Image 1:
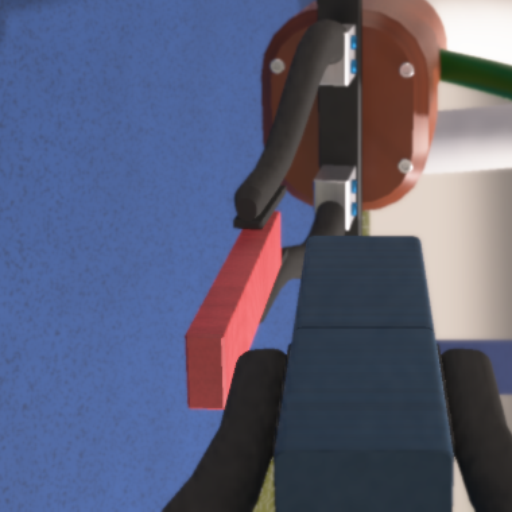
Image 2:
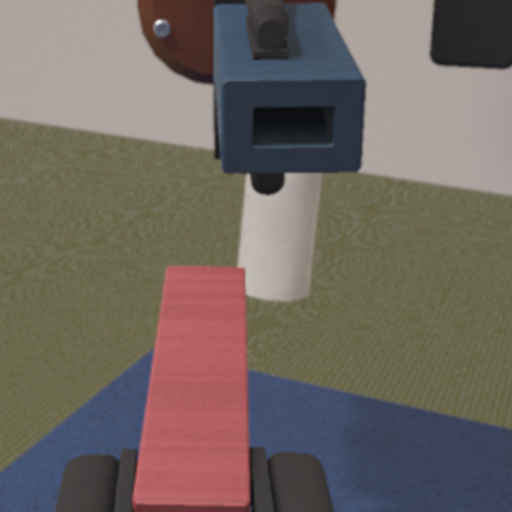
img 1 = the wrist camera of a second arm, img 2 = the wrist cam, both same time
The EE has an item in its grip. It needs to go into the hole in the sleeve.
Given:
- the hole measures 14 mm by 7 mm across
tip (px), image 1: (205, 373)
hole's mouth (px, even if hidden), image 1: (363, 308)
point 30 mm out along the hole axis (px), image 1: (363, 234)
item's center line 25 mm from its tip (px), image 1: (233, 310)
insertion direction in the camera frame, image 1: [0.00, 0.25, -0.97]
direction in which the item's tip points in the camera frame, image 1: [-0.05, 0.21, -0.98]
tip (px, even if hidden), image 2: (206, 283)
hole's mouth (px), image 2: (293, 127)
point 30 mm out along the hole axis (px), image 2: (312, 196)
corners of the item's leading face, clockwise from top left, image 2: (170, 268), (242, 268), (242, 297), (170, 297)
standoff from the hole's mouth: 6.9 mm
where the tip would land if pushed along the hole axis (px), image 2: (205, 264)
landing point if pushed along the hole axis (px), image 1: (198, 396)
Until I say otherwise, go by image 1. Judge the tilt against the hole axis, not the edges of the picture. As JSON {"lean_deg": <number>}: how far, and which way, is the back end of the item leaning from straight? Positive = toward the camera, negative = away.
{"lean_deg": -2}
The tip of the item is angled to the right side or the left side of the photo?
It is angled to the left side.
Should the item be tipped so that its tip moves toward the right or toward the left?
Its tip should move toward the right.
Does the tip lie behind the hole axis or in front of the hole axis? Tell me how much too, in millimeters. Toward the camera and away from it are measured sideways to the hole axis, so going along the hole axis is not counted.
19.5 mm behind
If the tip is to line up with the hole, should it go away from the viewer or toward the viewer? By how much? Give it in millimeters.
19.5 mm toward
